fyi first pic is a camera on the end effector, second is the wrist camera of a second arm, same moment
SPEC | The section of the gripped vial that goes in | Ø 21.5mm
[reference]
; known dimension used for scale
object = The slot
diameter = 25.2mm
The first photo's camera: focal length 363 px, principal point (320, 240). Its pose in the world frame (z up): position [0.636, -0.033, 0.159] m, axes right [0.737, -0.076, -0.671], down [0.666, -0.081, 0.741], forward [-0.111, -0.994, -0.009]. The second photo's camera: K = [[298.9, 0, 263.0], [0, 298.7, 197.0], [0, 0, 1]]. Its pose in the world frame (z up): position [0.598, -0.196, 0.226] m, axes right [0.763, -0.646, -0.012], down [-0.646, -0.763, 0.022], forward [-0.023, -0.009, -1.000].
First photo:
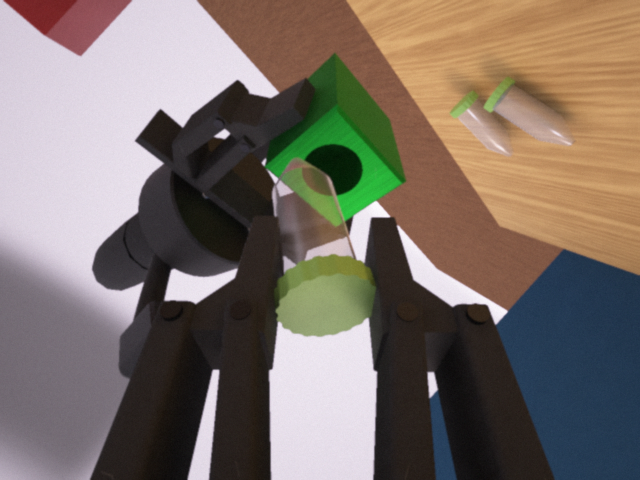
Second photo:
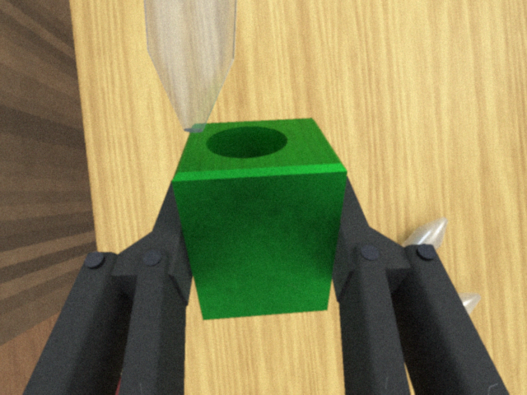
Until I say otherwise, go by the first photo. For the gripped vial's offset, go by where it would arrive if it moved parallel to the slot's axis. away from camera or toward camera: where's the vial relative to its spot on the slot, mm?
toward camera, 6.8 mm

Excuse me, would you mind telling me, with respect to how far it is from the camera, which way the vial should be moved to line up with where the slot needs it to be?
Farther from the camera

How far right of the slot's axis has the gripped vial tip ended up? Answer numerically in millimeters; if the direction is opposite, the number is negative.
-14.3

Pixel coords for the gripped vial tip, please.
(296, 163)

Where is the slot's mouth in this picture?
(332, 171)

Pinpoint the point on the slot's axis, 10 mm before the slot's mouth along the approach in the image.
(332, 185)

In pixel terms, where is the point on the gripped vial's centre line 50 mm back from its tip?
(317, 257)

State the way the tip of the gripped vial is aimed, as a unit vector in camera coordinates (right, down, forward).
[-0.16, -0.69, 0.70]

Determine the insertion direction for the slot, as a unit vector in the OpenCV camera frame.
[0.01, -0.70, 0.72]

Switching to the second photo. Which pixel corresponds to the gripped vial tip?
(193, 130)

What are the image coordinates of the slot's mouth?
(246, 140)

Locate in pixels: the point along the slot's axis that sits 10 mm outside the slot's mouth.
(244, 108)

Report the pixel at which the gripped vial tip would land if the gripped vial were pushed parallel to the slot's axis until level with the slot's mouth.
(196, 150)

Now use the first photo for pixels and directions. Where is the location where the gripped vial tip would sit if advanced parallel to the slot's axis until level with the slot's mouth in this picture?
(297, 155)

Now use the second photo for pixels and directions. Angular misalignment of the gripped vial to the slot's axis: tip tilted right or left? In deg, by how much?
Left, 8°

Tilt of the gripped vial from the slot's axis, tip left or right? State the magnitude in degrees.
Left, 8°
